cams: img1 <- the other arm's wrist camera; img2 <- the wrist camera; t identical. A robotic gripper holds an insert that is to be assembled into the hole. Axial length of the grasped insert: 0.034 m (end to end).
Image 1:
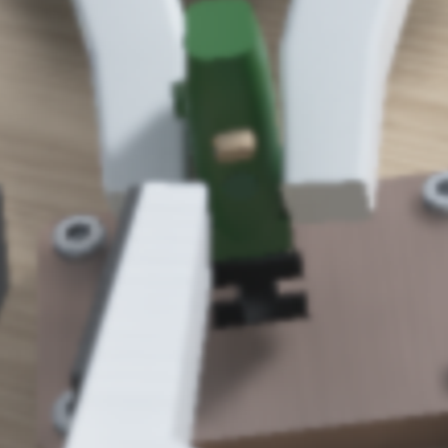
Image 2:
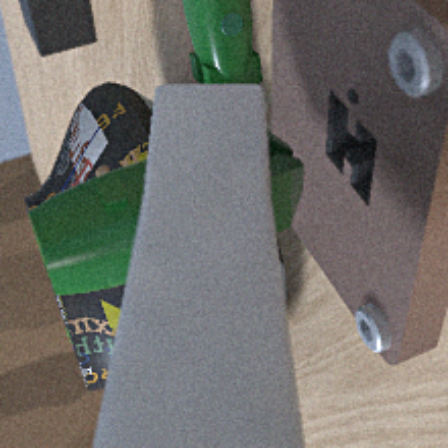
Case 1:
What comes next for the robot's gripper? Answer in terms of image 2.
It's lined up and straight, so push it straight in.
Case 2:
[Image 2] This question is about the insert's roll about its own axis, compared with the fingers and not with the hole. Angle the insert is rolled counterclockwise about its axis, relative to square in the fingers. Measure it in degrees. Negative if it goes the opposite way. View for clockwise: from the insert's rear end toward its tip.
5.9
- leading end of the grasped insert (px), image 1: [252, 244]
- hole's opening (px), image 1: [257, 289]
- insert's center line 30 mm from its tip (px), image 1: [222, 55]
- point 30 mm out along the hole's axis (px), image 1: [230, 108]
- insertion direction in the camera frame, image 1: [0.08, 0.71, 0.70]
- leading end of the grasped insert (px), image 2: [296, 167]
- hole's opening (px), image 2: [349, 148]
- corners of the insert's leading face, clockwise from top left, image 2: [288, 144], [304, 165], [303, 189], [288, 168]
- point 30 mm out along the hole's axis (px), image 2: [136, 220]
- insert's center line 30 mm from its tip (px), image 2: [74, 242]
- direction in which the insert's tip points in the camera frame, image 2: [0.91, -0.31, 0.26]
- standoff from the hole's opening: 8.0 mm
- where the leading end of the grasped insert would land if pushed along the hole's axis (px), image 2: [349, 148]
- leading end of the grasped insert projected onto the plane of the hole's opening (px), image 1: [259, 289]
